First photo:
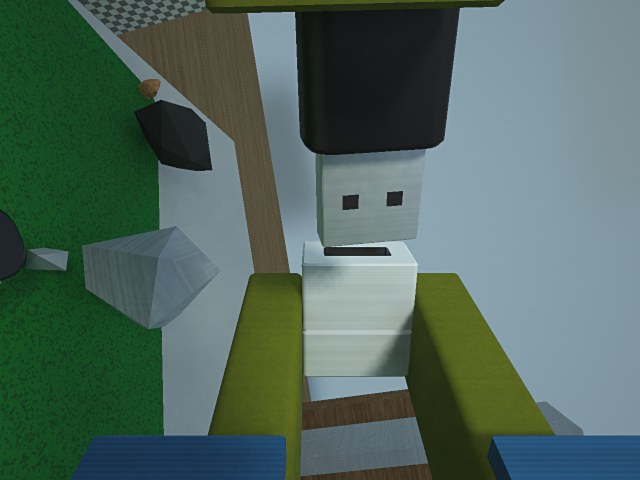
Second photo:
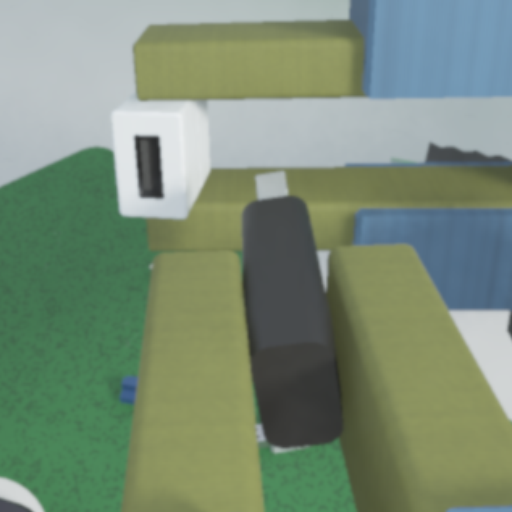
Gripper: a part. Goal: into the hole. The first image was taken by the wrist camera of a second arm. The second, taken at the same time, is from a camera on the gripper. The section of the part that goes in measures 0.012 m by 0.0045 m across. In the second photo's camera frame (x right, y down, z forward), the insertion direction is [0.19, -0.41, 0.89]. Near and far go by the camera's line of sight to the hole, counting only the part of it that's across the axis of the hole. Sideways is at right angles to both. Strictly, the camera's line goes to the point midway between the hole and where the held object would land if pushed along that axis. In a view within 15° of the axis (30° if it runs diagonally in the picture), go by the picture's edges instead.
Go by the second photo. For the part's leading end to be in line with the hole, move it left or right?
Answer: Left
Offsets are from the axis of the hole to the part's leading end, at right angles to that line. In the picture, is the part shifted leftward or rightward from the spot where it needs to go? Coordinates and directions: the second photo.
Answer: It's shifted rightward.
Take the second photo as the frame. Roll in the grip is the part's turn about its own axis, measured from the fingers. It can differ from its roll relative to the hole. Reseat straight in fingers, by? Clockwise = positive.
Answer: +8.5°
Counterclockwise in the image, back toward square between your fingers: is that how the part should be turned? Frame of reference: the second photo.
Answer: No
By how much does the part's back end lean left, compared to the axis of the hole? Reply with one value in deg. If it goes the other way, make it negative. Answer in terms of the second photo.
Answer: -8.5
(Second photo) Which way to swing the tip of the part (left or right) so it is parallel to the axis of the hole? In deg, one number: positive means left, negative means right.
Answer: -8.5
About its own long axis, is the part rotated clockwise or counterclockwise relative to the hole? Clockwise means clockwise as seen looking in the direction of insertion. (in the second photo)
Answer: Counterclockwise
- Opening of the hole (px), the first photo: (356, 251)
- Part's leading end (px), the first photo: (366, 236)
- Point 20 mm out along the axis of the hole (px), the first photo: (360, 142)
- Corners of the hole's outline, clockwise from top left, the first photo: (323, 247), (387, 247), (392, 256), (323, 256)
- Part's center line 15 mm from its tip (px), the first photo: (370, 114)
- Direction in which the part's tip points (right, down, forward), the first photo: [0.02, 0.88, 0.47]
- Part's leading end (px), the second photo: (275, 206)
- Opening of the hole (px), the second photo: (149, 167)
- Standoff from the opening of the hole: 11 mm
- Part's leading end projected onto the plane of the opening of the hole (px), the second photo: (281, 180)
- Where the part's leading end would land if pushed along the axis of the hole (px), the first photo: (362, 311)
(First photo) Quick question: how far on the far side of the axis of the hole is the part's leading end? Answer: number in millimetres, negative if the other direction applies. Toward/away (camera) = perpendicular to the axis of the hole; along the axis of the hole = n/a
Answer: -24
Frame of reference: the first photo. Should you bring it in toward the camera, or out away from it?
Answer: Out away from it
